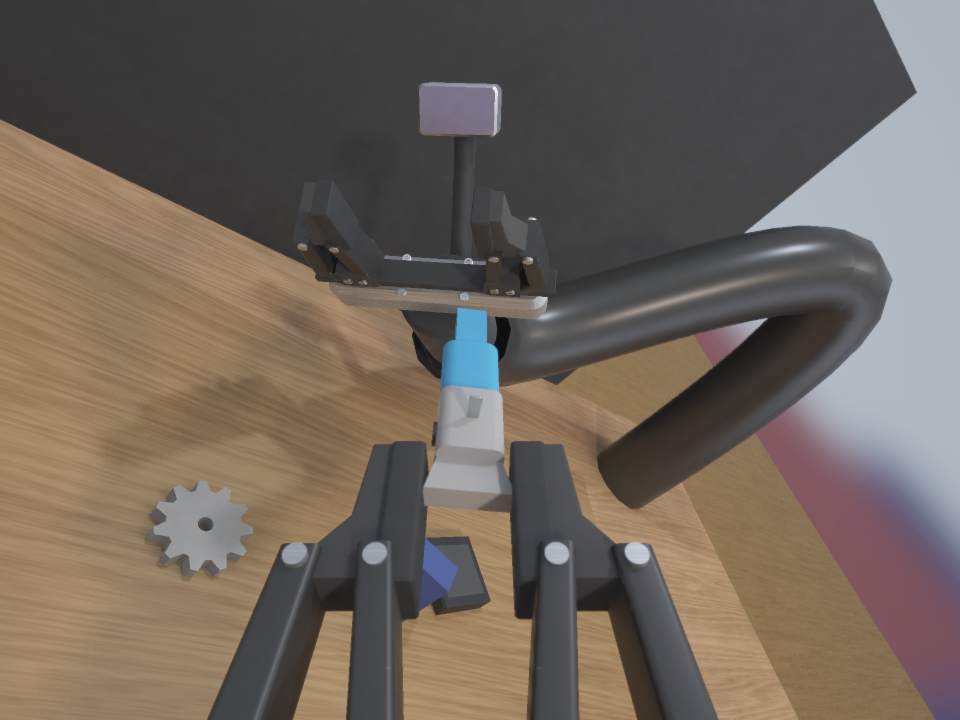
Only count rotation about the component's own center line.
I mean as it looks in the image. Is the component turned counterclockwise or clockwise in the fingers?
clockwise
